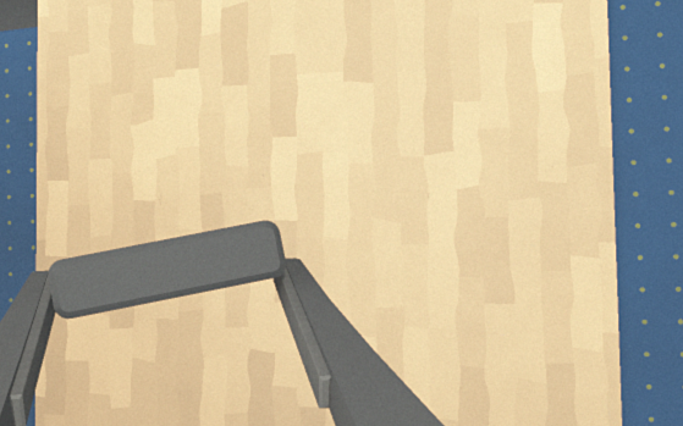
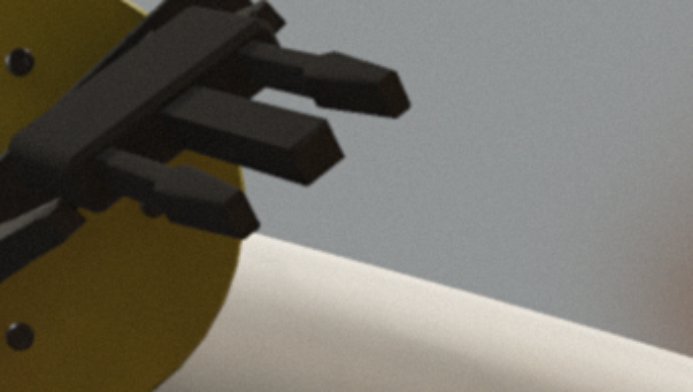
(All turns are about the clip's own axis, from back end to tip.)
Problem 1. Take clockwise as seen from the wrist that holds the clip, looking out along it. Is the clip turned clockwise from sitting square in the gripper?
no
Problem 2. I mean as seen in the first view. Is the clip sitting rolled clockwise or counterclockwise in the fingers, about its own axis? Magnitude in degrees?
counterclockwise, 8°
